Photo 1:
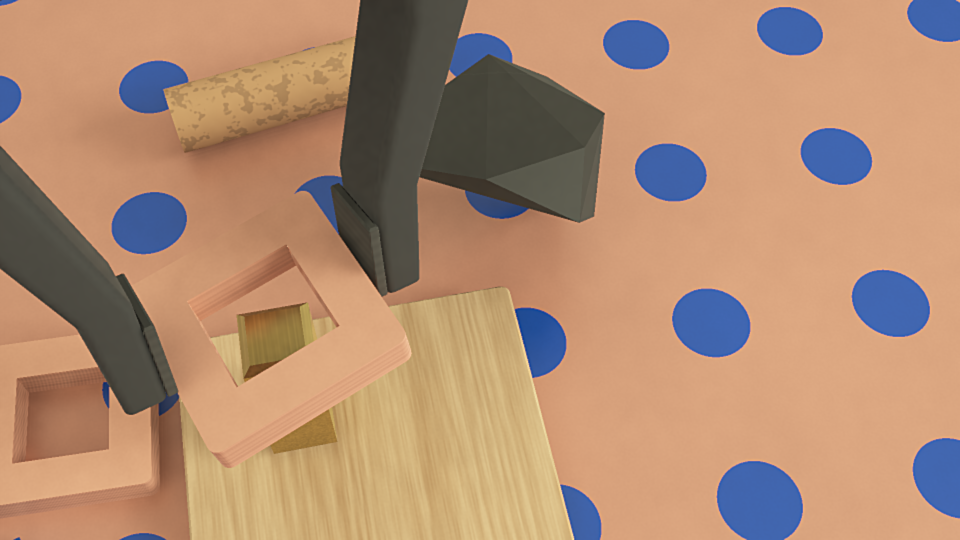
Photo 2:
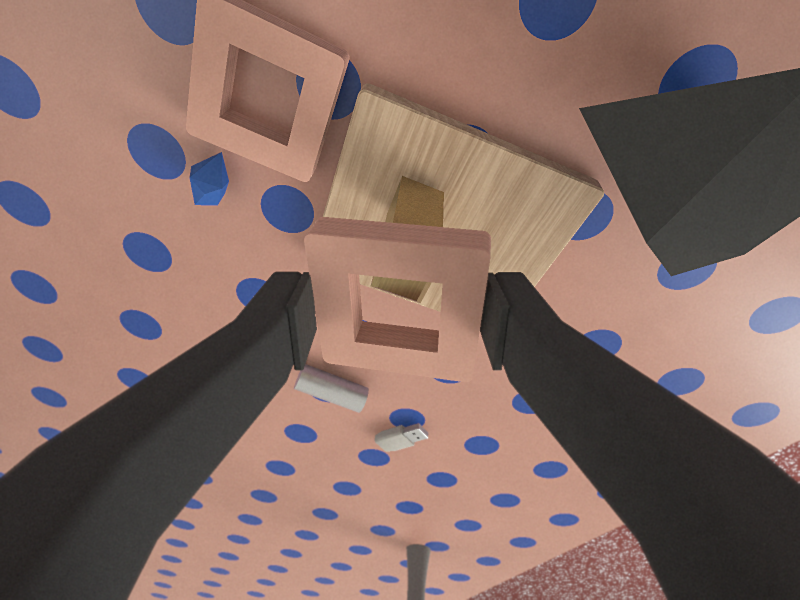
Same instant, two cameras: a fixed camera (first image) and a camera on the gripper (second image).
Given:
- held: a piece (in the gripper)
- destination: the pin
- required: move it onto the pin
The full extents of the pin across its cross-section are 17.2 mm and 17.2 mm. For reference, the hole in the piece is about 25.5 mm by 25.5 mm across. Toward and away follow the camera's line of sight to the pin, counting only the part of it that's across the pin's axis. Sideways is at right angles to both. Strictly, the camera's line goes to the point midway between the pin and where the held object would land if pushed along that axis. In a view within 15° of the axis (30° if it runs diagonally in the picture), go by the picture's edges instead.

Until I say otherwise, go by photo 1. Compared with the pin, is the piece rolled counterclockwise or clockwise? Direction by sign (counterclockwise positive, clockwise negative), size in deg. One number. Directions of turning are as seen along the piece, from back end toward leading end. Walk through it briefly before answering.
Across its leading end, its midline runs from (180, 388) to (363, 280)
Matched to the pin, that would run from (170, 356) to (375, 309)
So it's rolled about 21° counterclockwise
=> 21
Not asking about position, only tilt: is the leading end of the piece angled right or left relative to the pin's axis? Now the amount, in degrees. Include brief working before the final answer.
Leading end at (273, 333)
10 mm back along its center line: (262, 313)
If it were straight, that would be at (266, 312)
The difference has a component of 4.5 px left
At about 4.61 px/mm, that's 4.5 / 4.61 = 1.0 mm
Its back end leans asin(1.0 / 10) = 6° that way, so its leading end points right
=> right, 6 degrees
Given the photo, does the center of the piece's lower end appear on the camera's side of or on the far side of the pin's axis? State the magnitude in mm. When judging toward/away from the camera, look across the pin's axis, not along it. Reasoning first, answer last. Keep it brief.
Photo 1: leading end at (273, 333), pin at (275, 335)
Photo 2: leading end at (401, 294), pin at (404, 279)
Let g be the gap along the axis, d the offset away from photo 1's camera, and s the offset to the right in photo 1
s ≈ -0.2 mm
In photo 1 it looks 0.7 mm out along the axis: 0.48 g + 0.88 d = 0.7
In photo 2 it looks 4.5 mm out along the axis: 0.61 g - 0.79 d + 0.08 s = 4.5
Solving: g = 4.9 mm, d = -1.9 mm
=> camera's side, 1.9 mm
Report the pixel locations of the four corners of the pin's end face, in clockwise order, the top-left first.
(244, 316), (299, 306), (306, 355), (249, 365)
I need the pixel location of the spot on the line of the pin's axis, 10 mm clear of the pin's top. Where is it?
(268, 315)
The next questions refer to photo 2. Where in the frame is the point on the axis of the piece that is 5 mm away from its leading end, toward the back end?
(398, 304)
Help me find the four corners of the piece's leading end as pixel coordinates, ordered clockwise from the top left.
(315, 215), (492, 230), (473, 360), (332, 341)
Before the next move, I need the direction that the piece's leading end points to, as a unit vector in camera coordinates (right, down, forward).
[0.18, -0.61, 0.77]
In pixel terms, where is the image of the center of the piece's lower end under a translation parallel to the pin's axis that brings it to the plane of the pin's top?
(402, 283)
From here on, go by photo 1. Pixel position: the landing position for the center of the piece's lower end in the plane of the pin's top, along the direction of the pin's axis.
(276, 342)
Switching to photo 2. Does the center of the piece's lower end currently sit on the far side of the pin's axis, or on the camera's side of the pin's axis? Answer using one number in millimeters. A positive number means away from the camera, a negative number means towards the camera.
1.9
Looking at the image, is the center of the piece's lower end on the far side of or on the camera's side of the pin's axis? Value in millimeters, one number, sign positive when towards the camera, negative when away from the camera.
-1.9
